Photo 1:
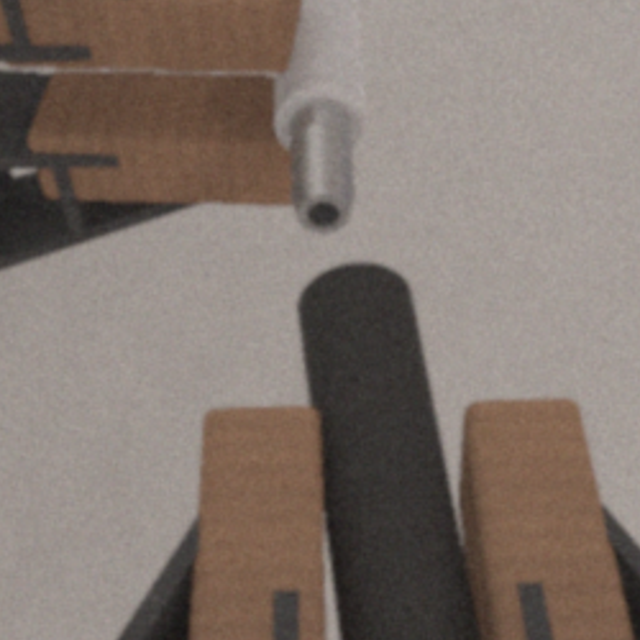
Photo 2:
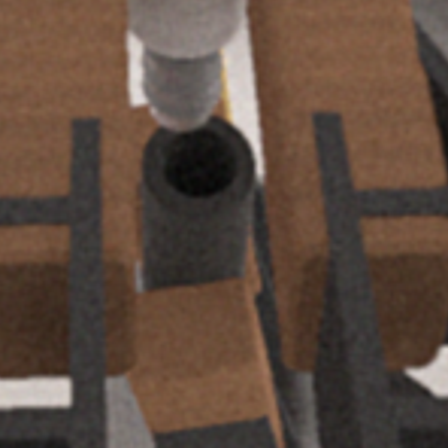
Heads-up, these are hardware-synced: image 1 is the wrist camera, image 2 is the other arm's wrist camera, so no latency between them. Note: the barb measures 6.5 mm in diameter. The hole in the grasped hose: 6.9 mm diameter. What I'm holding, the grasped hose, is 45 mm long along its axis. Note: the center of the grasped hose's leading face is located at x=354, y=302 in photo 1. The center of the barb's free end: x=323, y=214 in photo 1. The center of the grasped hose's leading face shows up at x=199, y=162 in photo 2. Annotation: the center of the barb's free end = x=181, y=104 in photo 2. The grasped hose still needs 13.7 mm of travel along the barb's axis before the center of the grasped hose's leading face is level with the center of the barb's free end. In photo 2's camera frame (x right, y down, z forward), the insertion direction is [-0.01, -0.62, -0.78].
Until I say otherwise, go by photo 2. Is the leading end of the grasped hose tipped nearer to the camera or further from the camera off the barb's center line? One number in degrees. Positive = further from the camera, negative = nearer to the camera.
-5

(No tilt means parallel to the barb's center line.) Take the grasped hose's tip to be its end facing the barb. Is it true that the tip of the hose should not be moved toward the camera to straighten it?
Yes

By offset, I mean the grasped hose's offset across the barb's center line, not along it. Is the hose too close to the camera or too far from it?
Too far

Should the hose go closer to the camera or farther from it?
Closer

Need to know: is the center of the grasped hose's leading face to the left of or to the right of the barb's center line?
right
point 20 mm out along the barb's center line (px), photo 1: x=329, y=371
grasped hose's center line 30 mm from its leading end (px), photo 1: x=400, y=583
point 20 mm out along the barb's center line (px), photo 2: x=178, y=223
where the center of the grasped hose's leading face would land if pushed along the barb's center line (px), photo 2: x=202, y=76
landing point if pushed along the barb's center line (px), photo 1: x=349, y=197
